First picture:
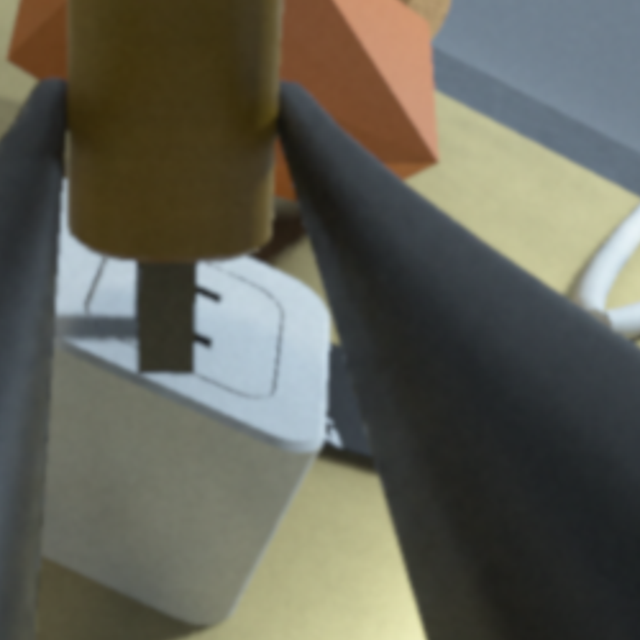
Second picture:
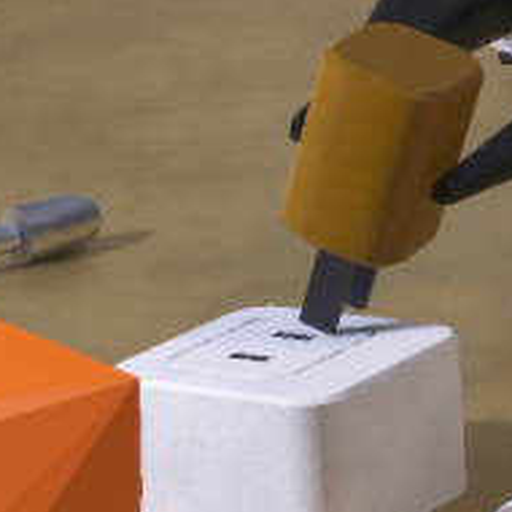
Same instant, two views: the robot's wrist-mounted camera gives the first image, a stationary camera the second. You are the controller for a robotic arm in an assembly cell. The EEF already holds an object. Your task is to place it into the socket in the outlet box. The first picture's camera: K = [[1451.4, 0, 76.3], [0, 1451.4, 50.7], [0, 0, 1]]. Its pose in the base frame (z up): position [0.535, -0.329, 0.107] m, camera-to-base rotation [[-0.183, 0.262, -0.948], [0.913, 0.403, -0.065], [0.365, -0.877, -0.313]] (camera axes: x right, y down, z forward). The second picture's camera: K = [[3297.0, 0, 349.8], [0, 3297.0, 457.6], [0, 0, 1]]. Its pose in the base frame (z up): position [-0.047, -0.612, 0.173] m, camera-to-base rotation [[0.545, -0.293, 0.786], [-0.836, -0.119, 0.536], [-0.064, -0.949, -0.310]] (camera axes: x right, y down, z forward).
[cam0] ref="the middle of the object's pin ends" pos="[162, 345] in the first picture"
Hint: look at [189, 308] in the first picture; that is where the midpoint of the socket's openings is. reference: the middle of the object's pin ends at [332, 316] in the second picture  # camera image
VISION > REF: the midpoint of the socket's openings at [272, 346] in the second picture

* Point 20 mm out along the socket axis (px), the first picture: [253, 172]
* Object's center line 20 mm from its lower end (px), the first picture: [167, 183]
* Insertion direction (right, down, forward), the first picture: [-0.36, 0.88, 0.31]
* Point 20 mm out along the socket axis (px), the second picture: [263, 226]
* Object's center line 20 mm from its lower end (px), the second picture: [363, 208]
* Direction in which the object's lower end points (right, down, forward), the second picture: [-0.25, 0.85, 0.47]
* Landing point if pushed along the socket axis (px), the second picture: [332, 324]
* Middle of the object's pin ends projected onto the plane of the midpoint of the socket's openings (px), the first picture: [158, 355]

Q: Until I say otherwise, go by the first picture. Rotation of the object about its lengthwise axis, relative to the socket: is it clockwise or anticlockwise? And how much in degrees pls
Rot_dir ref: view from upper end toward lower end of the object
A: 10° anticlockwise

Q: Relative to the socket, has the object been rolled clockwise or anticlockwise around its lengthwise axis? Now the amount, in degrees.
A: 10° anticlockwise

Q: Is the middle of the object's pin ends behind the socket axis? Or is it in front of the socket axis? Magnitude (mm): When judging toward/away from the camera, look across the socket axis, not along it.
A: 15 mm in front

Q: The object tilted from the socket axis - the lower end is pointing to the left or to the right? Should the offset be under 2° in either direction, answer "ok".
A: Right

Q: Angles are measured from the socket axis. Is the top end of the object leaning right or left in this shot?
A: Left.

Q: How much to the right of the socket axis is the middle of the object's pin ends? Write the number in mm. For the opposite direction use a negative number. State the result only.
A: -1

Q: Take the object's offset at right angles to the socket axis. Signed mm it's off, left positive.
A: 1 mm

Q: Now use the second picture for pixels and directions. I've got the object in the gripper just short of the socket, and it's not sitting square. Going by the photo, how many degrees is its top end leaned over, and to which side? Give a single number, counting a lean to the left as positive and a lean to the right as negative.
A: -18°

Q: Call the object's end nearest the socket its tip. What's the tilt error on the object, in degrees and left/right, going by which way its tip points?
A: 18° left

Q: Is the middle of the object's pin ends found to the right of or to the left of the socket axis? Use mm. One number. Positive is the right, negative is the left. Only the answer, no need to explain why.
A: 10
